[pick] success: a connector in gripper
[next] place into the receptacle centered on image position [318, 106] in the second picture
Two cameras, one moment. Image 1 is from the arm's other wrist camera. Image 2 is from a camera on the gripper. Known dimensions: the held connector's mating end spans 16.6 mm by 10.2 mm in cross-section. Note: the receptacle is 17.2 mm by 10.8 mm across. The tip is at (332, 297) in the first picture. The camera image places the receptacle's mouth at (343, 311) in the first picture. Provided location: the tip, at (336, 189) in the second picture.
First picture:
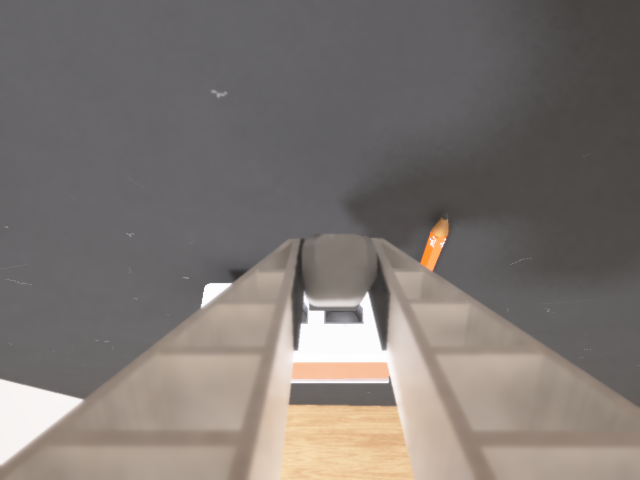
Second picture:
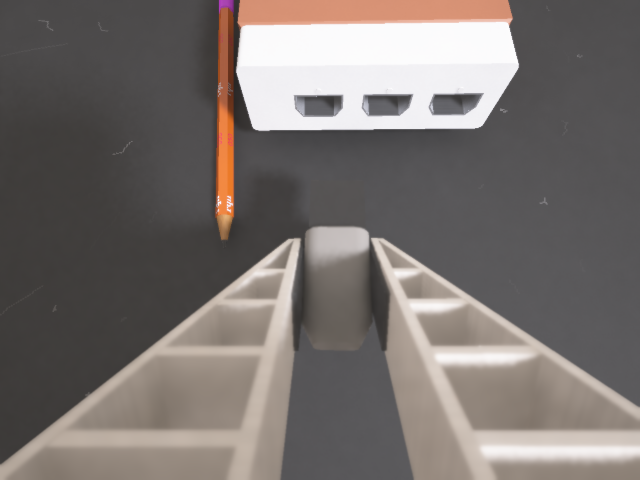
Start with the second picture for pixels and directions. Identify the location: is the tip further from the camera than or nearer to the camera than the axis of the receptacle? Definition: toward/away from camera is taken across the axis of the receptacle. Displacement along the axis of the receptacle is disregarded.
nearer
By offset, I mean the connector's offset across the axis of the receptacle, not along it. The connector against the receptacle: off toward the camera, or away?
toward the camera
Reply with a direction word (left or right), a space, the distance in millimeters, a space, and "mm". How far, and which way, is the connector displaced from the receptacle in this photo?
right 6.1 mm
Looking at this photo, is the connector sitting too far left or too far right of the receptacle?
It's sitting too far right.
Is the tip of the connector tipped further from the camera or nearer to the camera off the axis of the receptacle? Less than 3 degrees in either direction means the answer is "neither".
further
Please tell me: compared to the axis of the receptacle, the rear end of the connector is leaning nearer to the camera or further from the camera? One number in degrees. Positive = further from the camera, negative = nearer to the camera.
-8
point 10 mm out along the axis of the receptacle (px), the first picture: (344, 304)
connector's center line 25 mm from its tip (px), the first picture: (335, 279)
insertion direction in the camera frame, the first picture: [0.01, 0.49, 0.87]
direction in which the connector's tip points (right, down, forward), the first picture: [-0.01, 0.36, 0.93]
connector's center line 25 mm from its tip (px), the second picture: (336, 258)
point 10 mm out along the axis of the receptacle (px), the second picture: (318, 127)
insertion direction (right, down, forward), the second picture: [0.00, -0.94, 0.35]
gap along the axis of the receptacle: 41.1 mm
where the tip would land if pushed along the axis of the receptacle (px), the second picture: (334, 90)
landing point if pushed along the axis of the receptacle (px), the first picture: (330, 328)
